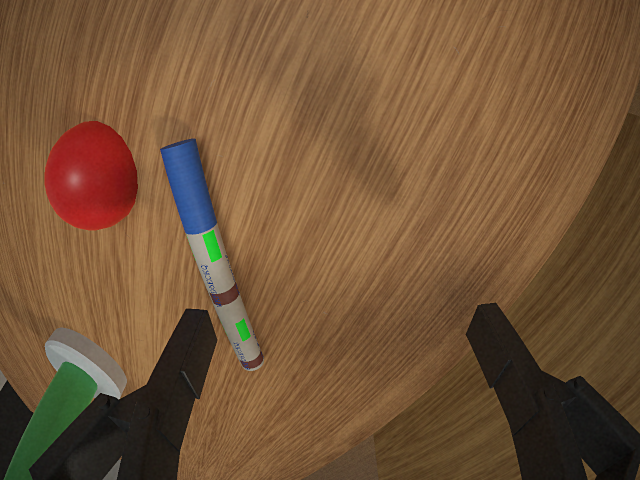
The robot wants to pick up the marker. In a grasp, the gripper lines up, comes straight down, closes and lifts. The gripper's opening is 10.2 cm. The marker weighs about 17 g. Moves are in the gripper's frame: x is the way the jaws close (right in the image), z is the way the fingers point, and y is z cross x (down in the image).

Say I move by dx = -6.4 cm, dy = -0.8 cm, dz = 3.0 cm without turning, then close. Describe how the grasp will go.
The fingers miss it, and close on air.
